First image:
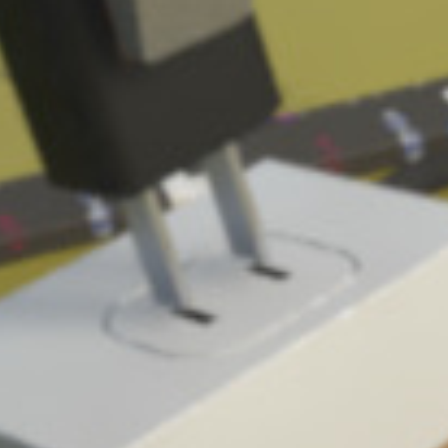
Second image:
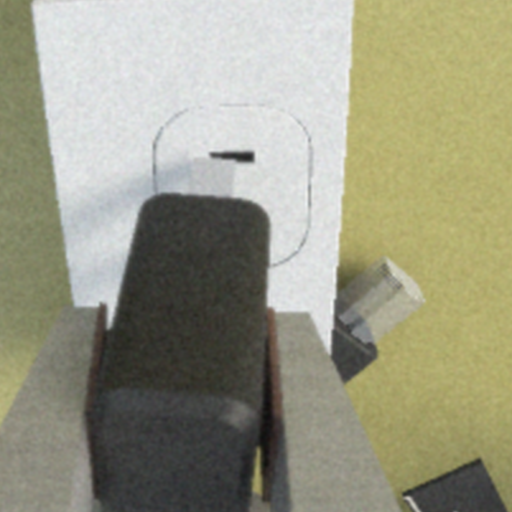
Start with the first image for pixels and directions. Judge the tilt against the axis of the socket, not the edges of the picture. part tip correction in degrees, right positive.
-5.9
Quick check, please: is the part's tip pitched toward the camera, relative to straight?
Yes
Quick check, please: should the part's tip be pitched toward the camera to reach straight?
No
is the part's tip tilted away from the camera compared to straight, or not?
no
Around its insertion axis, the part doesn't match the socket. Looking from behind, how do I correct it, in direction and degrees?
Counter-clockwise by 3.6°
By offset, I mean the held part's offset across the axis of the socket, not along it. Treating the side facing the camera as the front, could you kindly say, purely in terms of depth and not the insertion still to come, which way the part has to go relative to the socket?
Toward the front
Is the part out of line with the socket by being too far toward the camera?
No
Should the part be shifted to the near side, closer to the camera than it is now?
Yes
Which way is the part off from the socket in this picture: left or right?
left
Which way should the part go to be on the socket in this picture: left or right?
right
